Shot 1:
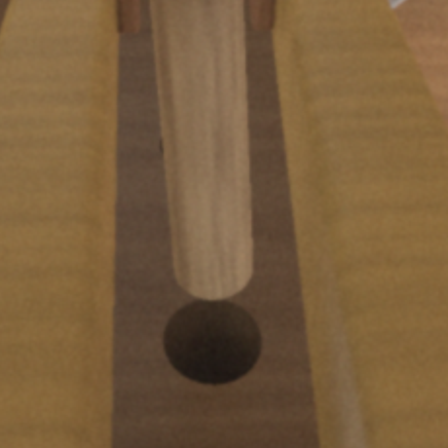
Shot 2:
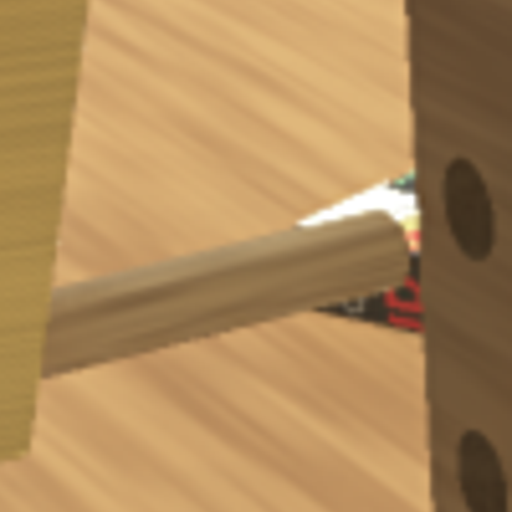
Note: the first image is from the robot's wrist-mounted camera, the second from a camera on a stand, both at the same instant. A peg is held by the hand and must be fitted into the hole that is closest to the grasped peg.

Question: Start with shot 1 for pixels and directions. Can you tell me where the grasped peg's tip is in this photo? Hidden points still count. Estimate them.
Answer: [213, 272]

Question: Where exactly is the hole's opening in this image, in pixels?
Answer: [212, 340]

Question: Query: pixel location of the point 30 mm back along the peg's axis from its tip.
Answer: [200, 54]

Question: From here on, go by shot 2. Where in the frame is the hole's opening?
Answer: [468, 209]

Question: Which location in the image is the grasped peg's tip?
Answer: [394, 245]

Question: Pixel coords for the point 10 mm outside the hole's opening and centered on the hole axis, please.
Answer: [379, 228]

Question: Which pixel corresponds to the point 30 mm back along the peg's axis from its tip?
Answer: [131, 312]

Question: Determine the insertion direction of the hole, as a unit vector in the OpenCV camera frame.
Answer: [0.93, -0.17, 0.32]

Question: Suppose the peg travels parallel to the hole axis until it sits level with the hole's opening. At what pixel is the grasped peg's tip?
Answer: [469, 229]

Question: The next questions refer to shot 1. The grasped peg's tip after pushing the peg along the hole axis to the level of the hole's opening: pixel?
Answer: [211, 322]

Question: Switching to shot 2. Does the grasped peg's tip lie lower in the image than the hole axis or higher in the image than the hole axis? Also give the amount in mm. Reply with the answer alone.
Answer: lower, 2.0 mm

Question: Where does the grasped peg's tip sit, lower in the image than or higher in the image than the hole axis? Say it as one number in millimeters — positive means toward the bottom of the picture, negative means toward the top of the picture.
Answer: 2.0

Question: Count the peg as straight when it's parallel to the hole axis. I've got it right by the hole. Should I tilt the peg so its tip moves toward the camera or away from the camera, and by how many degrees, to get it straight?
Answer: Tip toward the camera, 4°

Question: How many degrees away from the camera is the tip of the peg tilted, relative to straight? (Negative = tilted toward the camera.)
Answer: 4°

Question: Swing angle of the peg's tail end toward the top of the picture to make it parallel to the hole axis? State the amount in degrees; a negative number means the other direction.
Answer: 2

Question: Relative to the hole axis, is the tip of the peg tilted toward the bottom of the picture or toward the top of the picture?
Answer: up

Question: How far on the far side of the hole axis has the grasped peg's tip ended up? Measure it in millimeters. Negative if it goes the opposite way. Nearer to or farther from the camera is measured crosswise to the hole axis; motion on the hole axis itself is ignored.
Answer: 0.7

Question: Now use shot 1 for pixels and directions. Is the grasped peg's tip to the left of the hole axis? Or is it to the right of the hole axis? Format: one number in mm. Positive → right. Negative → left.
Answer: -0.2

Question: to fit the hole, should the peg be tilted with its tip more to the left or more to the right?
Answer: left
